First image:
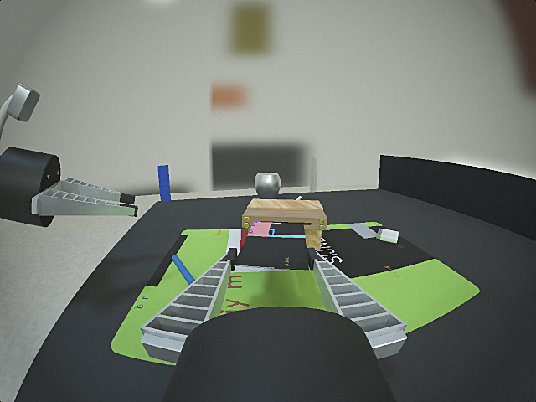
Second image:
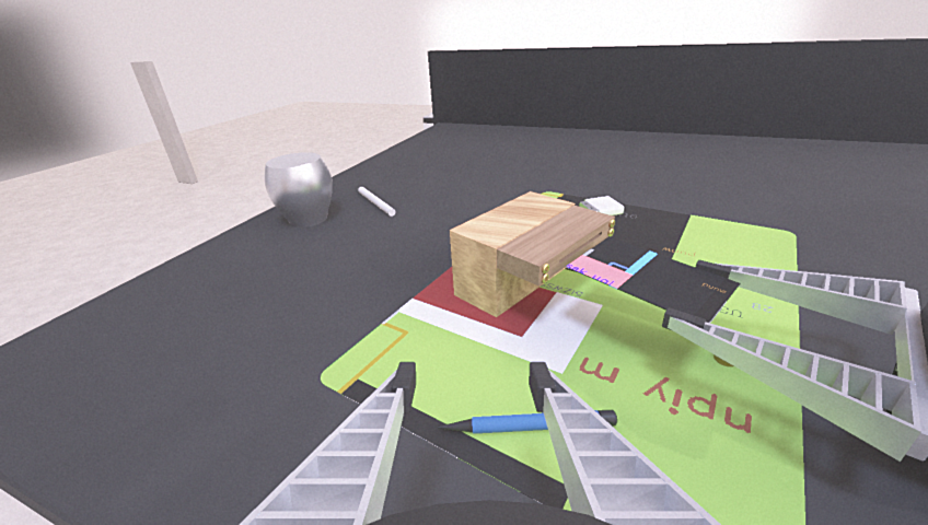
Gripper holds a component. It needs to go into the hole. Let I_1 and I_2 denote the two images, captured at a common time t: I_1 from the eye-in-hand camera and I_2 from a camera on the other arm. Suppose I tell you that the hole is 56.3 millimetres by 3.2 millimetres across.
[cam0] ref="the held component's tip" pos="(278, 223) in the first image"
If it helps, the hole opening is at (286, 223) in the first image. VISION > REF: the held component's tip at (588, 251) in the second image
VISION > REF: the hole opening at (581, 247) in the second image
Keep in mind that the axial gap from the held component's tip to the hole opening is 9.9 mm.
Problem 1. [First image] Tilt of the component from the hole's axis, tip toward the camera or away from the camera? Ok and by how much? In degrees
2° toward

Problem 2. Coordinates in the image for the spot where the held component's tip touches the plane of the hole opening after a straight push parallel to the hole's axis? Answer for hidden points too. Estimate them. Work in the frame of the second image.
(575, 246)

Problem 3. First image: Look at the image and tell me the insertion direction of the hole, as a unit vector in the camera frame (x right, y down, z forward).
[0.10, -0.23, 0.97]

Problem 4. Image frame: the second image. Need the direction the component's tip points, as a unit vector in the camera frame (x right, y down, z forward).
[-0.71, -0.36, 0.61]

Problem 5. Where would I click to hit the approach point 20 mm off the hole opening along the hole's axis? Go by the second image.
(607, 255)

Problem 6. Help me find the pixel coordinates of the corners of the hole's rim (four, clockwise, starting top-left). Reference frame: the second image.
(559, 260), (601, 231), (601, 235), (558, 264)

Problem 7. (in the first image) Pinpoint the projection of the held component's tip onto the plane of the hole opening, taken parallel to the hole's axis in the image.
(278, 220)

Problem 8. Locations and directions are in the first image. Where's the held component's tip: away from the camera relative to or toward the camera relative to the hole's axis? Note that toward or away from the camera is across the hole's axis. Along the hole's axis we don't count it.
Toward

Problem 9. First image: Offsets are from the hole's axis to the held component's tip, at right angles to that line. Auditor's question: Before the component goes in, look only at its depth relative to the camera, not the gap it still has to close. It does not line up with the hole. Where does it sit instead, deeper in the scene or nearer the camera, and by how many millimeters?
Nearer the camera, 3.0 mm

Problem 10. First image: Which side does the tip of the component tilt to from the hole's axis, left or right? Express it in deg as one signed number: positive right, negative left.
0

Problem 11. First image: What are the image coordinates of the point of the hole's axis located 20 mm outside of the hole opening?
(285, 229)

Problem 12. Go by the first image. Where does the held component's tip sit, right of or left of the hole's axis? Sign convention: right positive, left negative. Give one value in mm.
-8.5

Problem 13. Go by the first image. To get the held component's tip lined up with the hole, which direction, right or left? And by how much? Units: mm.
8.5 mm right

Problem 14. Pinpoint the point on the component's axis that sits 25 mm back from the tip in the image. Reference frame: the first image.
(276, 232)

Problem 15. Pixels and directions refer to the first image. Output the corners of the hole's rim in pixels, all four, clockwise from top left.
(261, 221), (311, 222), (310, 225), (261, 223)

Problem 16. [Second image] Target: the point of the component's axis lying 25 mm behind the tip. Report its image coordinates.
(622, 264)

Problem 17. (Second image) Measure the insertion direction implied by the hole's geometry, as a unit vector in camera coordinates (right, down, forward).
[-0.71, -0.32, 0.62]
